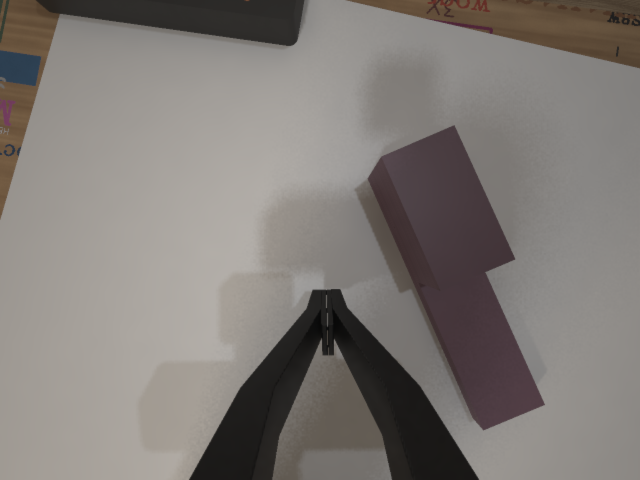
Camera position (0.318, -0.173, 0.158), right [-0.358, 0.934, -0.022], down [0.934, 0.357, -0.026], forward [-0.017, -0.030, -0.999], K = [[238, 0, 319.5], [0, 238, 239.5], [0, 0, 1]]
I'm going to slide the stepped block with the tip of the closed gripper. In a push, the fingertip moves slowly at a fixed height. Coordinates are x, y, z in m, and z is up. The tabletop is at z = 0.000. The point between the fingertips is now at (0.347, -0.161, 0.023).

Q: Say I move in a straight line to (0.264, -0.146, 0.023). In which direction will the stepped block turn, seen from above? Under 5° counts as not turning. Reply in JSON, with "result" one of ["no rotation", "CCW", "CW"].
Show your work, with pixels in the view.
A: The push goes from (326, 302) to (403, 175).
In the view, it goes mostly up.
The center of mass is at (442, 248). Projected to the push's height, it's at (449, 248).
The push's line passes left of the center of mass.
Pushing up, left of the center of mass, turns it clockwise.
Answer: {"result": "CW"}

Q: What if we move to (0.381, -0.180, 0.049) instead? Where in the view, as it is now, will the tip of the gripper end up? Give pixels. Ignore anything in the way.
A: (260, 370)

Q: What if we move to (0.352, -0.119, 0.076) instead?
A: (438, 398)
